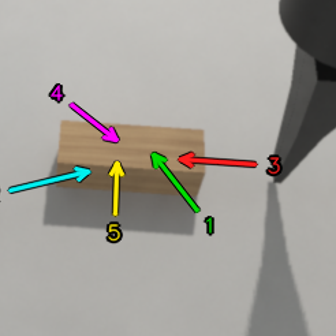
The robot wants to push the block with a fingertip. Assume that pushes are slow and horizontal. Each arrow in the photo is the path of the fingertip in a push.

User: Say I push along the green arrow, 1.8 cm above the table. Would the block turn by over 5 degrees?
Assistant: Yes

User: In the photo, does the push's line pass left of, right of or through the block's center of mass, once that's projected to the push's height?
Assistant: Right of it

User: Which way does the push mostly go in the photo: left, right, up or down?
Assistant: up
